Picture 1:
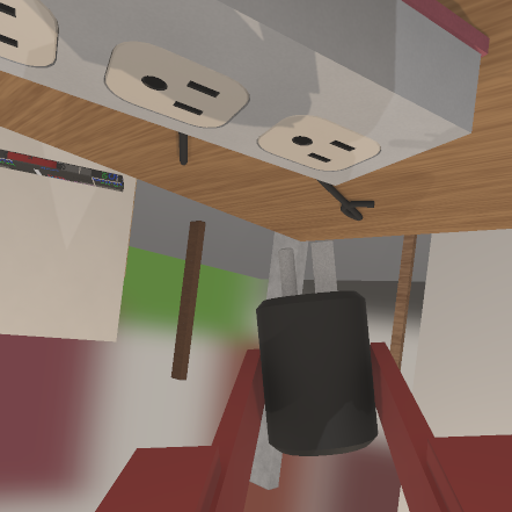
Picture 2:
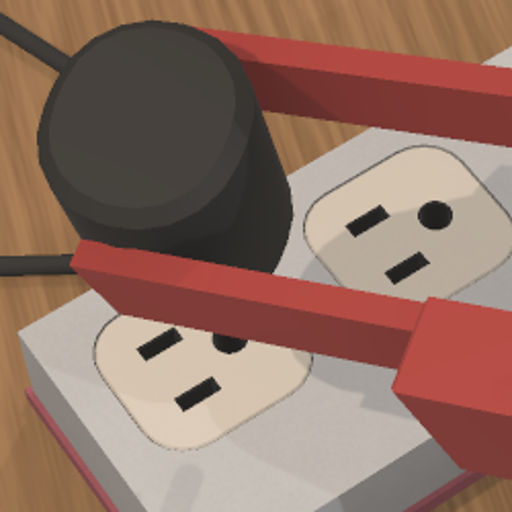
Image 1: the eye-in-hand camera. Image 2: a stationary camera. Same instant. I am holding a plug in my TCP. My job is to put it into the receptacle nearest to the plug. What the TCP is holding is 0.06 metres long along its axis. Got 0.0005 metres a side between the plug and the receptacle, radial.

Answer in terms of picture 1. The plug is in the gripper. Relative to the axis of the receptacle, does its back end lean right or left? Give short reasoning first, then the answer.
Tip at [304, 247]
50 mm back along its center line: [320, 409]
If it were straight, that would be at [284, 408]
The difference has a component of 35.2 px right
At about 3.25 px/mm, that's 35.2 / 3.25 = 10.8 mm
Its back end leans asin(10.8 / 50) = 12° that way, so its tip points left
So: right
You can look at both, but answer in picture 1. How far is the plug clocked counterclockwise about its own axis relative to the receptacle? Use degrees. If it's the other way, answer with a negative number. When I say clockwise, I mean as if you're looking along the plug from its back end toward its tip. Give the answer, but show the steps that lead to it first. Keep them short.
Across its tip, its midline runs from [278, 250] to [331, 244]
Matched to the receptacle, that would run from [281, 246] to [326, 247]
So it's rolled about 34° counterclockwise
So: 34
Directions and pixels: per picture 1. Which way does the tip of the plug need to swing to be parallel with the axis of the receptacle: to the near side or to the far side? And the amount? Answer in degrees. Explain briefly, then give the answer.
If it were straight, the plug would be seen about 79° from end-on
It's seen about 79° from end-on
Its back end leans 79 - 79 = 0°
So: 0°
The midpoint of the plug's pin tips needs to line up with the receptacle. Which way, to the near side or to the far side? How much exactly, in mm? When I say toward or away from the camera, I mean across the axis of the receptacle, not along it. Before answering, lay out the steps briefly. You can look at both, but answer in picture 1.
Picture 1: tip at [304, 247], receptacle at [317, 147]
Picture 2: tip at [213, 263], receptacle at [202, 354]
Let g be the gap along the axis, d the offset away from picture 1's camera, and s the offset to the right in picture 1
s ≈ -0.2 mm
In picture 1 it looks 28.4 mm out along the axis: 0.92 g + 0.4 d = 28.4
In picture 2 it looks 3.9 mm across the axis (right is positive): -0.84 d - 0.54 s = 3.9
Solving: g = 32.8 mm, d = -4.5 mm
So: far side, 4.5 mm
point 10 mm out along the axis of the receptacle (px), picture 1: [313, 178]
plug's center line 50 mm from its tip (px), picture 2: [155, 145]
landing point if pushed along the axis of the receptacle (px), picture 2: [226, 362]
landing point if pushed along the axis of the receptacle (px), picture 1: [317, 140]
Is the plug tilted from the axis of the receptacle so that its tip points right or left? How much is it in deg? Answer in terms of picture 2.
right, 7°
